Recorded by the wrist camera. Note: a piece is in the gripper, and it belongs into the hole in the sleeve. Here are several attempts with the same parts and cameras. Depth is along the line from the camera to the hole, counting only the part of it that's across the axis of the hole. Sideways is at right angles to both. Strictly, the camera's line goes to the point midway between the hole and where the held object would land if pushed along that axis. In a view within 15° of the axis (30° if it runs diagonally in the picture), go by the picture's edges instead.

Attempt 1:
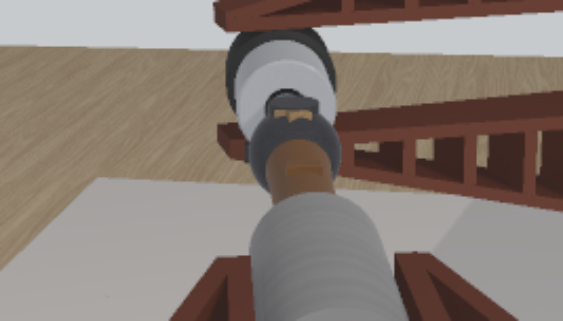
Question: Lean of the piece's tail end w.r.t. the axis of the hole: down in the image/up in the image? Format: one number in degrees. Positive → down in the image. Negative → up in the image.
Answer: 0.0

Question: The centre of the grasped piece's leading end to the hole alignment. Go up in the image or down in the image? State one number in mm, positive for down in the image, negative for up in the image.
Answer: 0.1

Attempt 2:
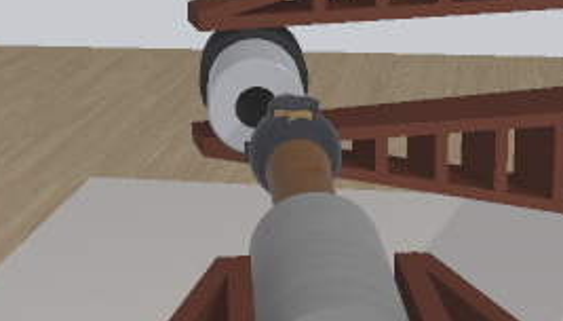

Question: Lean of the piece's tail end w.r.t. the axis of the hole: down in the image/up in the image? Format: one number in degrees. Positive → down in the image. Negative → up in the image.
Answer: 0.0

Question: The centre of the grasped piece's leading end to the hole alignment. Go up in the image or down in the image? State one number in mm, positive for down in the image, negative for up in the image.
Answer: 0.4

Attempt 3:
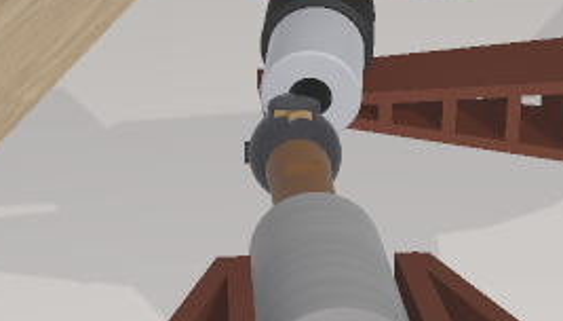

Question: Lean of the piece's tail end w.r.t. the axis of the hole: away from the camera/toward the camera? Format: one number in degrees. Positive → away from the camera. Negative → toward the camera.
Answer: -15.7

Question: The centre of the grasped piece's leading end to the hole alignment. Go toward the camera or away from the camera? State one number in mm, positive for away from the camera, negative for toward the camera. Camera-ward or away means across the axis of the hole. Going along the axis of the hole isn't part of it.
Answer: -2.5

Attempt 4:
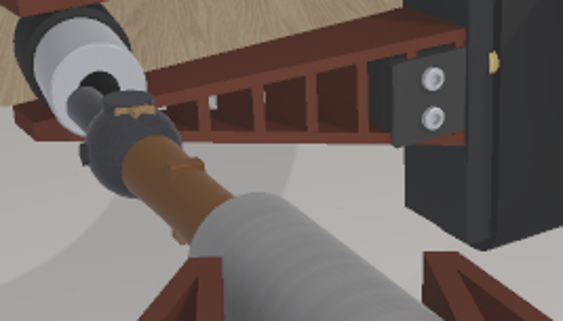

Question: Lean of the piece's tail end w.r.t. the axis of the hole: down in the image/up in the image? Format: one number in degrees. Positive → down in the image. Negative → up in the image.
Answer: -2.2

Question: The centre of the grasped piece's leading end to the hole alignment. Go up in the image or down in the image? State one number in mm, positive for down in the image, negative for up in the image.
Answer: 0.4

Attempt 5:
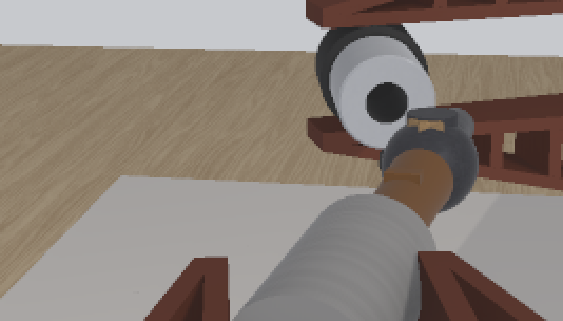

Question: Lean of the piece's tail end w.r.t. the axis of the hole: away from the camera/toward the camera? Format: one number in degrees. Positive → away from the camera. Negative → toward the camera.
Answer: -10.8

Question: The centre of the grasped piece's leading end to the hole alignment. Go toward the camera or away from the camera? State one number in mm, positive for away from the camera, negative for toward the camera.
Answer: -5.1

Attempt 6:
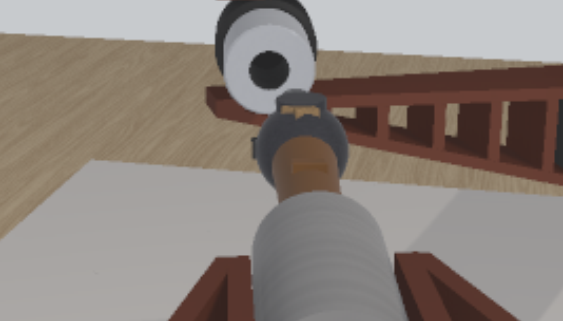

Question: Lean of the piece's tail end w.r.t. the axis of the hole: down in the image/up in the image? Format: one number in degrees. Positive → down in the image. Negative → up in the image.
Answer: 0.5

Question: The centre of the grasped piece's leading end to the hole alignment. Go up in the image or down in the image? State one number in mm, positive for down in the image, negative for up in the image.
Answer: -1.0

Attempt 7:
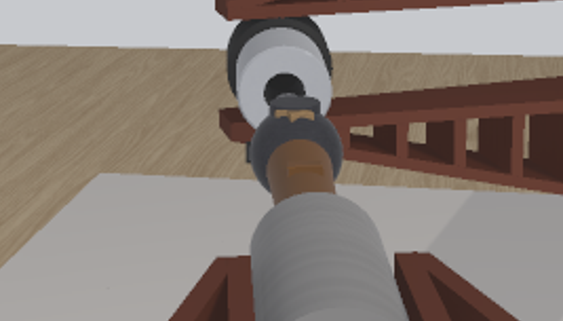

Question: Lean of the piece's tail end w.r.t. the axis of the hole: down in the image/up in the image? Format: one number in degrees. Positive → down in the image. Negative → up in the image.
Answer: 0.0

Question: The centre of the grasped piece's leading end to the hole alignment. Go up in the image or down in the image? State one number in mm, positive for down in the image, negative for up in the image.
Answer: 0.2

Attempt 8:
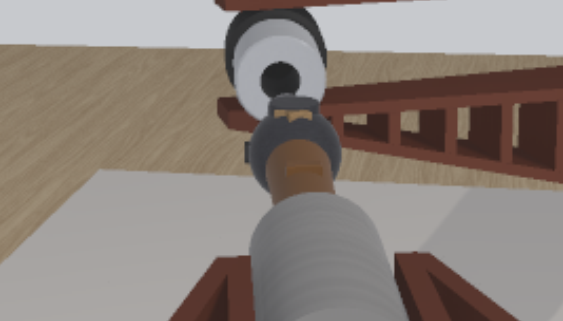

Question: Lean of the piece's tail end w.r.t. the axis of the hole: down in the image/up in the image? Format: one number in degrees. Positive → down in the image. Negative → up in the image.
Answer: 0.0

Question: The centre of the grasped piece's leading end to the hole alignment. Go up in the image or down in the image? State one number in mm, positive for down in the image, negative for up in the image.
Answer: 0.0
